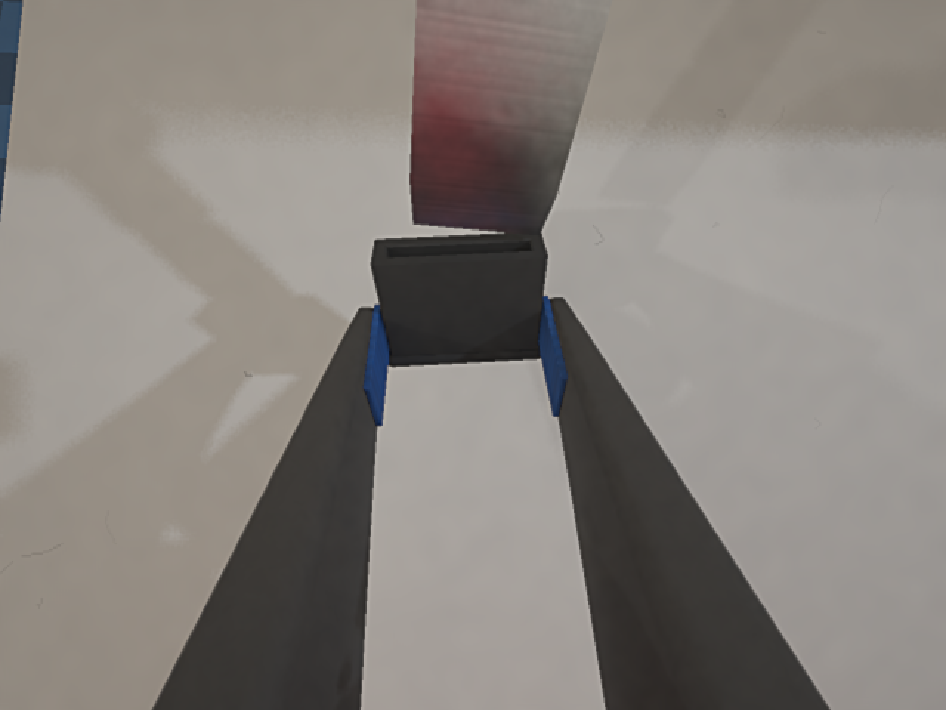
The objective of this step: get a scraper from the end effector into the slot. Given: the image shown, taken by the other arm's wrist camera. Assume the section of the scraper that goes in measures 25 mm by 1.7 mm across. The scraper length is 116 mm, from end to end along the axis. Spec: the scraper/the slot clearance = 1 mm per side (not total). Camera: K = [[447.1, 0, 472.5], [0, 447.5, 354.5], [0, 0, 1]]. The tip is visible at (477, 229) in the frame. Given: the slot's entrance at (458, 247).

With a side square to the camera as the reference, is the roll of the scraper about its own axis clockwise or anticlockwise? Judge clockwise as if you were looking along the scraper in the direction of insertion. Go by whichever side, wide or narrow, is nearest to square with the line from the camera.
Anticlockwise
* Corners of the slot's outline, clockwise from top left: (387, 245), (529, 239), (532, 250), (385, 256)
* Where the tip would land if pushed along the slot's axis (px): (477, 246)
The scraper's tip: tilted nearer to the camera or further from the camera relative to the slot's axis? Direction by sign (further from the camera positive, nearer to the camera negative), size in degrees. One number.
-1
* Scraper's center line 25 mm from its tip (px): (503, 71)
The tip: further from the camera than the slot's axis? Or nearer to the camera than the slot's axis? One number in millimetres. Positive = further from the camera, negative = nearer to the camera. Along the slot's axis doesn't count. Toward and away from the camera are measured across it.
0
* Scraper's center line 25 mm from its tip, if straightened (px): (475, 70)
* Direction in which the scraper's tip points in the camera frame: [-0.14, 0.70, 0.70]
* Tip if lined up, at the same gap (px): (458, 230)
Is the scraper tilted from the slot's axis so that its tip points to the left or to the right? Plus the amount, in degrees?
Left, 9°
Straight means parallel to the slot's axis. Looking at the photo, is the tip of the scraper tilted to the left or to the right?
To the left.
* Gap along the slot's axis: 4 mm
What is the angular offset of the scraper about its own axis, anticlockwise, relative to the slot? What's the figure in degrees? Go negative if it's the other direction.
1
